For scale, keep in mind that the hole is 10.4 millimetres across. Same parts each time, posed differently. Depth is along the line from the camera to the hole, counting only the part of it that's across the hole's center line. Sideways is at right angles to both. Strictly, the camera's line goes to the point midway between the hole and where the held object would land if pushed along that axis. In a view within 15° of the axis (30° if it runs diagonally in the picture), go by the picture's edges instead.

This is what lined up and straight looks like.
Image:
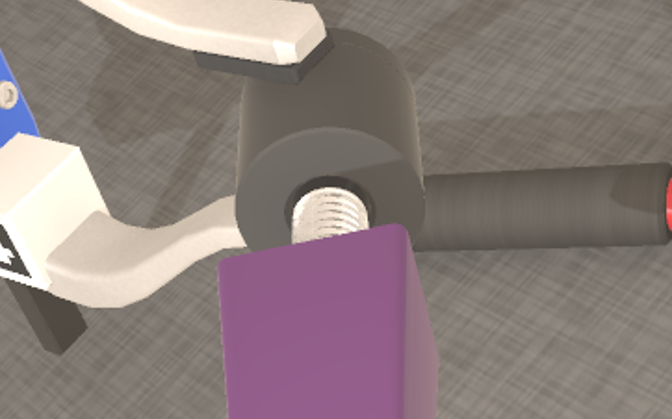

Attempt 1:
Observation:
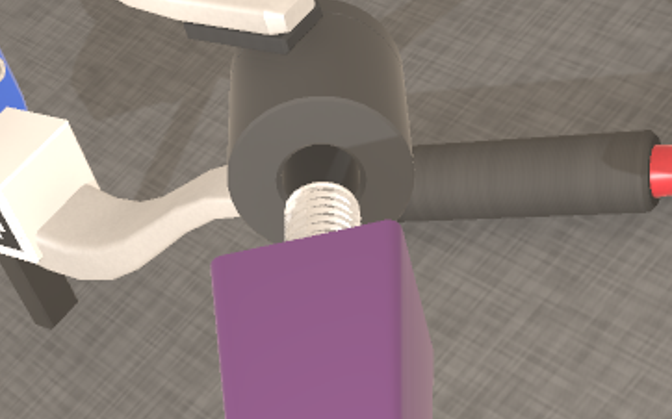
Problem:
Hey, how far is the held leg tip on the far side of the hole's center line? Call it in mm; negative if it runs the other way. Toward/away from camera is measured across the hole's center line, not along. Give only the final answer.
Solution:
0

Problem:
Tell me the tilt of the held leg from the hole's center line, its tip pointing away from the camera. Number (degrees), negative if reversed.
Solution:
0

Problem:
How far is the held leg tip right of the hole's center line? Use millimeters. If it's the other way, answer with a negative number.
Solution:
0

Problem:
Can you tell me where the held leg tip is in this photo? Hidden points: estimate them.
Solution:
(322, 211)

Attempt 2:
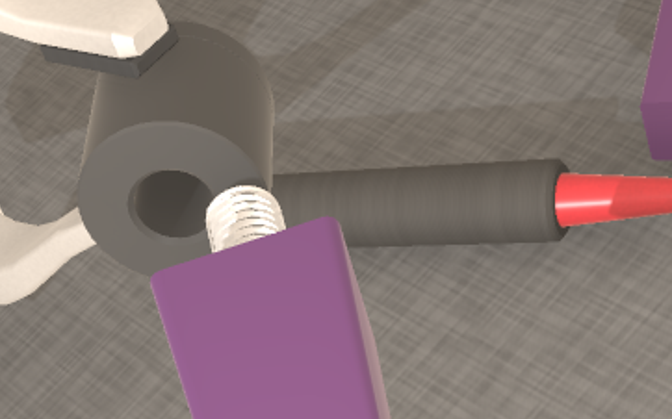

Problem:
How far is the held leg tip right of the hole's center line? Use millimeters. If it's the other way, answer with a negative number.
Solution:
9

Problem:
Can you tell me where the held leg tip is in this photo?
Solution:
(242, 216)

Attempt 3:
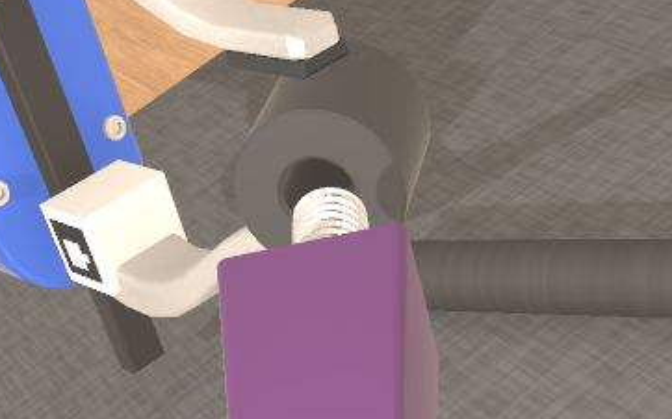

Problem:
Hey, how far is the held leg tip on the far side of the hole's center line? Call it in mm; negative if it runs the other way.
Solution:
-6

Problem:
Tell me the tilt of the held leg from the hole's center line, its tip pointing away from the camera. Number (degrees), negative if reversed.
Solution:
-3

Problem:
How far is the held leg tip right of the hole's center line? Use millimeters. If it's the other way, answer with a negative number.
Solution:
3

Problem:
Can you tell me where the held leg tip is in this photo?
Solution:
(330, 217)

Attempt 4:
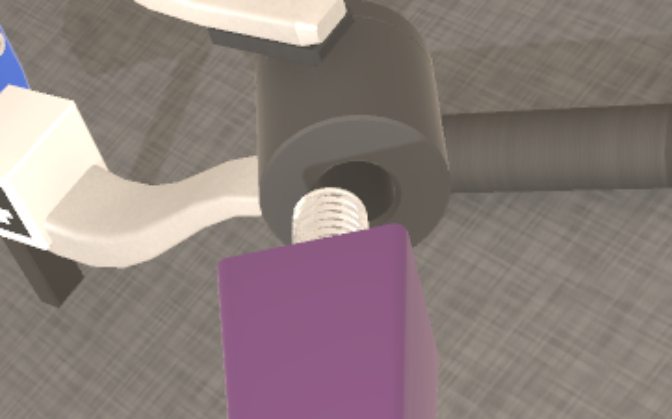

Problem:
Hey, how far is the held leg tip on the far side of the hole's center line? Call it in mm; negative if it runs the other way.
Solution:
2

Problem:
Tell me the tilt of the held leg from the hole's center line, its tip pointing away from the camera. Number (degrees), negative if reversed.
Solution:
6

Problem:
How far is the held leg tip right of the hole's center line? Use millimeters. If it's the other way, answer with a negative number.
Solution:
-3

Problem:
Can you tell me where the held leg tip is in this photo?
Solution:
(330, 217)

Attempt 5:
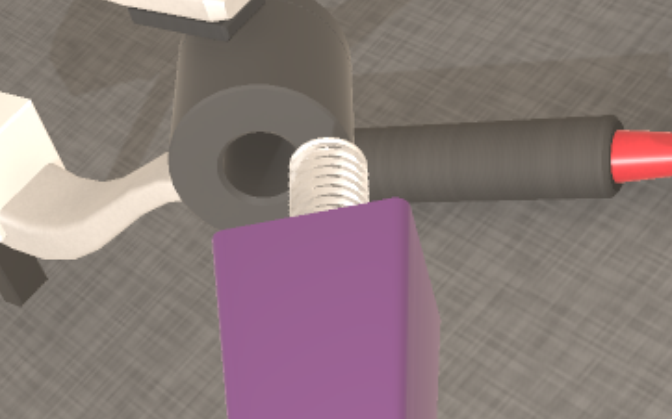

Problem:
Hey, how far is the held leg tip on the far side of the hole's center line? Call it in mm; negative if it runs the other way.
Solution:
-7

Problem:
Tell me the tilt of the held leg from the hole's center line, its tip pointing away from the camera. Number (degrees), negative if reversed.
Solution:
-6

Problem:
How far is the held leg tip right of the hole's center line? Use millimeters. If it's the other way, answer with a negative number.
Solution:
8

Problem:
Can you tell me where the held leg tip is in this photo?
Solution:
(328, 166)

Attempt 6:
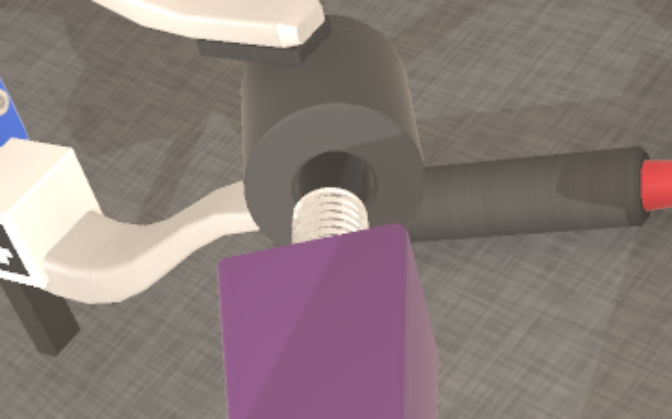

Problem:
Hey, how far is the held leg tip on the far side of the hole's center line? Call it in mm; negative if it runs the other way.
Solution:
-2

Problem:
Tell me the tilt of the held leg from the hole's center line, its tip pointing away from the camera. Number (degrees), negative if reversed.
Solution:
-1

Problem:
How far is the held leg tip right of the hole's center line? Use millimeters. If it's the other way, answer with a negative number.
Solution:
-1

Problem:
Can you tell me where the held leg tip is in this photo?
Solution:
(330, 217)

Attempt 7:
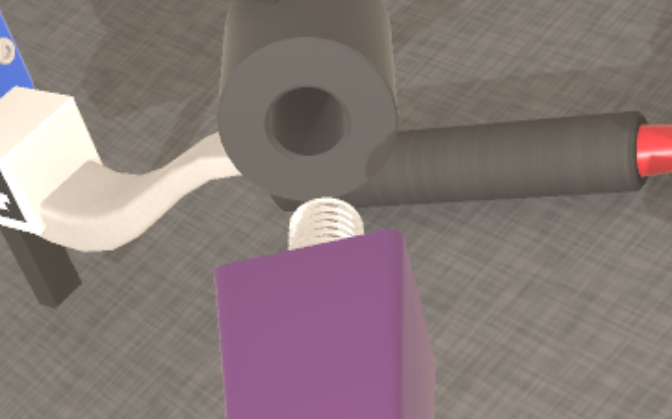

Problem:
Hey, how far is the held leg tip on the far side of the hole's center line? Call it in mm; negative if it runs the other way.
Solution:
4

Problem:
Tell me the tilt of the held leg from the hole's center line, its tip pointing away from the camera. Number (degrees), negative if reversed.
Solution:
0

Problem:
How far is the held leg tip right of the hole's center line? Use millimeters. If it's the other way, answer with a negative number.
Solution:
2

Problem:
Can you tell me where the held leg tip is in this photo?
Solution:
(326, 228)
